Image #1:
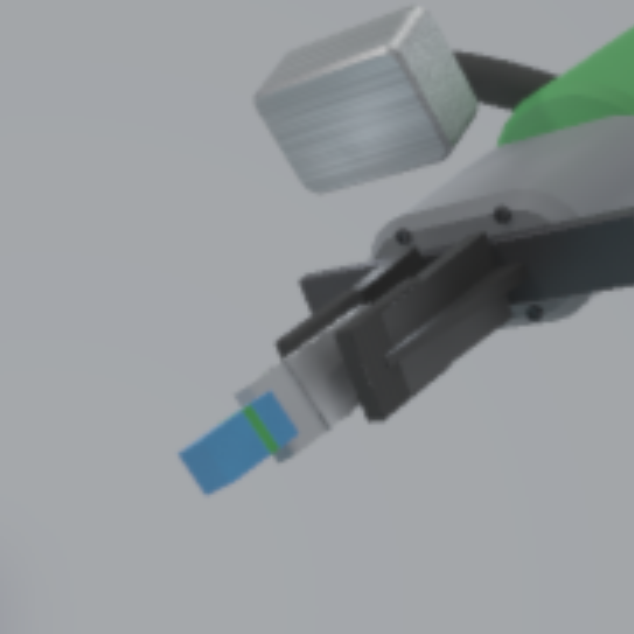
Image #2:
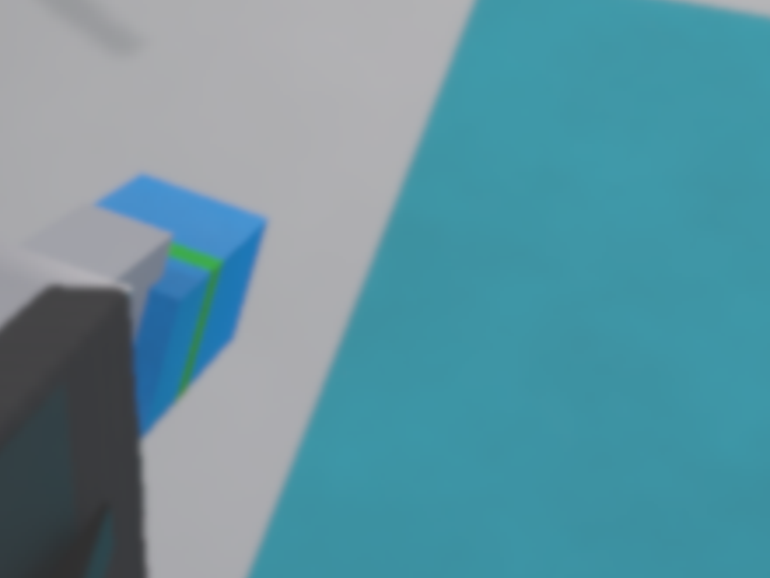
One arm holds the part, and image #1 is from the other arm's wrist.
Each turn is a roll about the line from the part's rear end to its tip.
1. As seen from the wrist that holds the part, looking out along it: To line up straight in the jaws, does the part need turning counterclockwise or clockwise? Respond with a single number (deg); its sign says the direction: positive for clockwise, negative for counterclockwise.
-17
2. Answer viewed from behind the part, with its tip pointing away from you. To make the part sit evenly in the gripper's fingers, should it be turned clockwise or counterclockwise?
Counterclockwise
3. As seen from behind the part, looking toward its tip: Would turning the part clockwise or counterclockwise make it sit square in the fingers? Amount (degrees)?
17° counterclockwise
